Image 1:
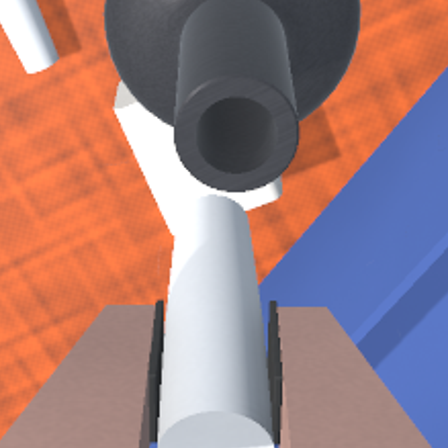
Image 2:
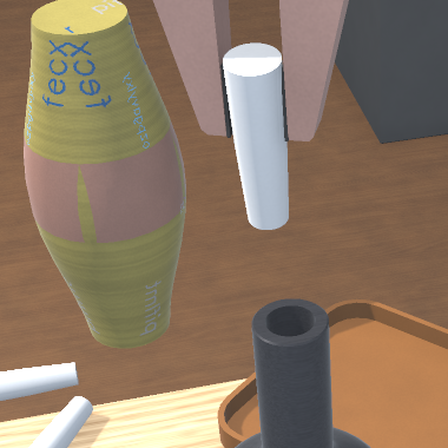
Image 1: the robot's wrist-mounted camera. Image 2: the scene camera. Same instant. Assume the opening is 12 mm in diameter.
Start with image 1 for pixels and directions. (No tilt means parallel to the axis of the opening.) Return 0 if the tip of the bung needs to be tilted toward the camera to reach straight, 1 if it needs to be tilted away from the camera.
1
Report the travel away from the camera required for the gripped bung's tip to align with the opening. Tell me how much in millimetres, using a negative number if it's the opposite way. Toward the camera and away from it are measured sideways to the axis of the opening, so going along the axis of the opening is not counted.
0
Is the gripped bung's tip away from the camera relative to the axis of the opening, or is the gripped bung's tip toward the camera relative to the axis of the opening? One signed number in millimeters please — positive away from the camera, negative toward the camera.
0
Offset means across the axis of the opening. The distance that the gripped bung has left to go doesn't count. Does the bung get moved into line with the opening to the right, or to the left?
right
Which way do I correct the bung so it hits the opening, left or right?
right
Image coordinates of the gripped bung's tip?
(212,225)
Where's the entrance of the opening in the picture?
(236,135)
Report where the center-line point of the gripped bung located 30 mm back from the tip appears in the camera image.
(214,381)
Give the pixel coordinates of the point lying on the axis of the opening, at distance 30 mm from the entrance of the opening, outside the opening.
(240,226)
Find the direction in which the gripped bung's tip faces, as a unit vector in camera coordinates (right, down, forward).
[0.01, -0.62, 0.79]
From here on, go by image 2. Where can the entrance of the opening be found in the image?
(290,320)
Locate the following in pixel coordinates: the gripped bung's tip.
(268,216)
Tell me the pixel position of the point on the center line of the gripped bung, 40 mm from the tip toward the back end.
(252,63)
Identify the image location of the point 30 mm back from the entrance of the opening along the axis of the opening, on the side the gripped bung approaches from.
(283,214)
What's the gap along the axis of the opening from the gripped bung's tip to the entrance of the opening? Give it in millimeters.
29 mm
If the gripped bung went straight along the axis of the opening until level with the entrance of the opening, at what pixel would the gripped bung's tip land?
(275,320)
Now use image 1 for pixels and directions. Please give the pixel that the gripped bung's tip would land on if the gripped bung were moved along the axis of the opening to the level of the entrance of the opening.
(213,137)
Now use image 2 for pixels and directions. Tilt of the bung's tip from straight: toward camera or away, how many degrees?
Away, 8°
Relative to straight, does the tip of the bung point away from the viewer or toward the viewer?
away
